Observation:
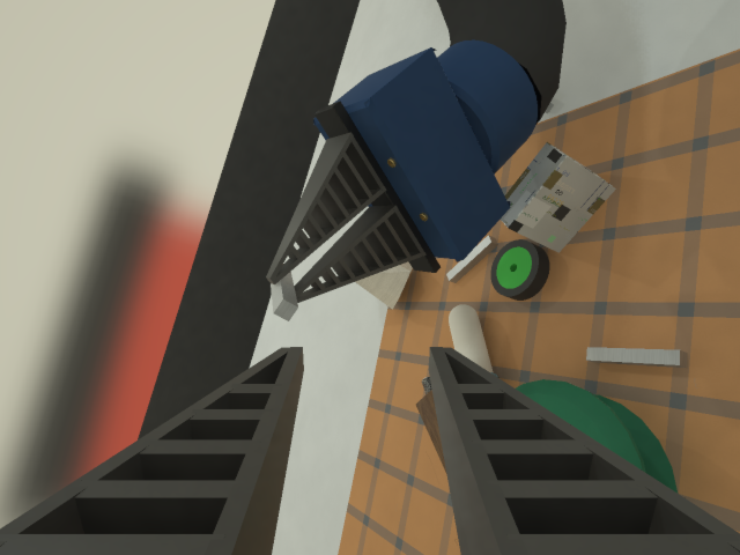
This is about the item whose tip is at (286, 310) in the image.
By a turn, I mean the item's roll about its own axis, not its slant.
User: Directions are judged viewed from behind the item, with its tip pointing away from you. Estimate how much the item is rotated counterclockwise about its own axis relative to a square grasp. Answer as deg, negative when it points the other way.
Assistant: -22
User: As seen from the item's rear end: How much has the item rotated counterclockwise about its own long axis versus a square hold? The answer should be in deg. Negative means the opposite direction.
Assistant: -22
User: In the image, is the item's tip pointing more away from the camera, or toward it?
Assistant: Toward
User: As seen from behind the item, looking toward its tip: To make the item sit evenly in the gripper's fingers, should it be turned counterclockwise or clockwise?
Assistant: Counterclockwise
